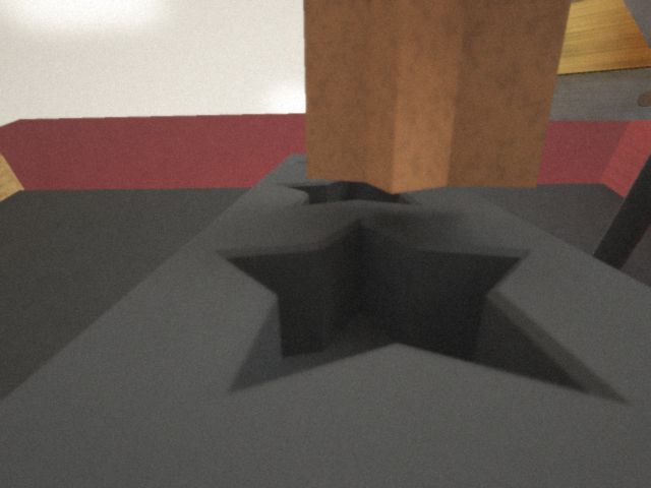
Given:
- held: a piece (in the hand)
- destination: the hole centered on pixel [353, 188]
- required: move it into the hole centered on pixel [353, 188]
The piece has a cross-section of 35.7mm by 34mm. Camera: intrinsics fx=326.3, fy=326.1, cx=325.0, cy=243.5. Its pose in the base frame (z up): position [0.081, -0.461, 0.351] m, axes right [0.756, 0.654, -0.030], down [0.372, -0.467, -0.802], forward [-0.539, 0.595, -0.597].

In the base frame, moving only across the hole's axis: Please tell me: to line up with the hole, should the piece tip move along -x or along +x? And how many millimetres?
-x, 27.8 mm
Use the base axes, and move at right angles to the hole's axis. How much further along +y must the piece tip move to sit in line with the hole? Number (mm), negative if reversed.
20.1
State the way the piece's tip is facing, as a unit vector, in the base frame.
[0.19, -0.27, -0.94]
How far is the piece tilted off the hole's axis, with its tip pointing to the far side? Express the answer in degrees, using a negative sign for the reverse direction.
-4
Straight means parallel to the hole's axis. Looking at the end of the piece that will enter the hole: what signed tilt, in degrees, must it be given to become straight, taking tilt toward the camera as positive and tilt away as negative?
-4°
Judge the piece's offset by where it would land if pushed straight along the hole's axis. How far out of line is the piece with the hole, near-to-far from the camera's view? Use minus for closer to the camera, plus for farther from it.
-33.2 mm
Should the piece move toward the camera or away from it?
away
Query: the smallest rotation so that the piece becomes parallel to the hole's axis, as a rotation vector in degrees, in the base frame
[3, 2, 0]
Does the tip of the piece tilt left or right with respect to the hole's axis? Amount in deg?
0°
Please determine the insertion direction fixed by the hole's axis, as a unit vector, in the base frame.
[0.16, -0.21, -0.96]
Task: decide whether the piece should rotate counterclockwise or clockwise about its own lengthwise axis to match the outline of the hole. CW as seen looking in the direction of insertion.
clockwise
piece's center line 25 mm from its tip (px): [424, 13]
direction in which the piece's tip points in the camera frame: [0.00, 0.95, 0.30]
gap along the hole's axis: 8.6 mm
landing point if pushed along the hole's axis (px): [408, 224]
